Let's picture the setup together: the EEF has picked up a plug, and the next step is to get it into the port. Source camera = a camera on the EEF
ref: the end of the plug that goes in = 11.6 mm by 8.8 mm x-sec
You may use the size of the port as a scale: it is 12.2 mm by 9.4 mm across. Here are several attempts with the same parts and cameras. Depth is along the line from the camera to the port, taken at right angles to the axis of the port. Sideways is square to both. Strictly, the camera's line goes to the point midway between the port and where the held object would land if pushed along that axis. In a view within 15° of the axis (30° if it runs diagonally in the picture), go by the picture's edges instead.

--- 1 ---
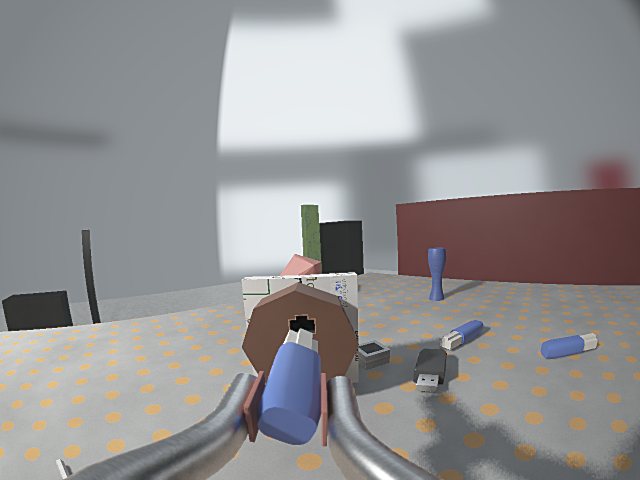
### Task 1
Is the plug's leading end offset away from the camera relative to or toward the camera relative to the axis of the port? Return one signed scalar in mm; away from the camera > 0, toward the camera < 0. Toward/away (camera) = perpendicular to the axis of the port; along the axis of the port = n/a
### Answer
-3.8
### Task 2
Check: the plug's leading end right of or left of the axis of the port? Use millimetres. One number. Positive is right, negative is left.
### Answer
0.5
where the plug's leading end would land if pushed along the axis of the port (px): (304, 319)
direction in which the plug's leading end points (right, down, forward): [-0.01, -0.02, 1.00]

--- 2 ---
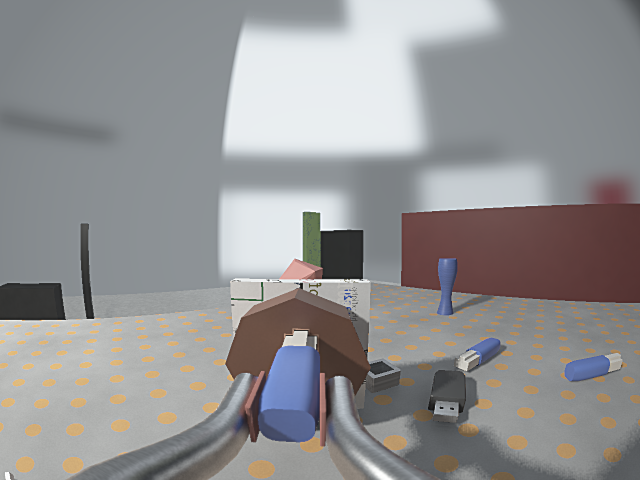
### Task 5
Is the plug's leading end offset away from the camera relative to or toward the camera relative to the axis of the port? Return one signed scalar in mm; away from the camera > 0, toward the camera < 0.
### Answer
0.0
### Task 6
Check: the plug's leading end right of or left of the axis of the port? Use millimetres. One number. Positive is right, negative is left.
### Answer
0.0
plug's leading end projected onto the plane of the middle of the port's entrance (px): (301, 343)
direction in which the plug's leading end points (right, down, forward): [0.00, 0.00, 1.00]

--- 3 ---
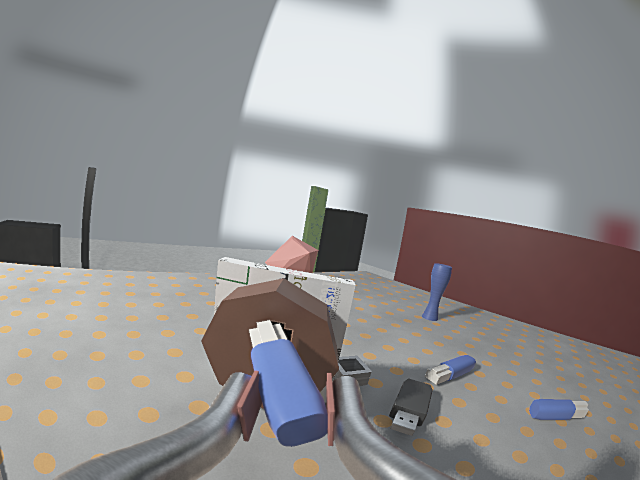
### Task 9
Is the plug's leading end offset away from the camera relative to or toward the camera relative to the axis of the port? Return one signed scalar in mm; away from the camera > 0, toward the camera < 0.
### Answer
-1.2
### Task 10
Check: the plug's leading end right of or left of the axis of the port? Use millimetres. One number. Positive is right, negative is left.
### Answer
-3.8
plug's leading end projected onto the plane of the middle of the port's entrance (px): (268, 328)
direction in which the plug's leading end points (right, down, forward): [-0.35, -0.14, 0.93]
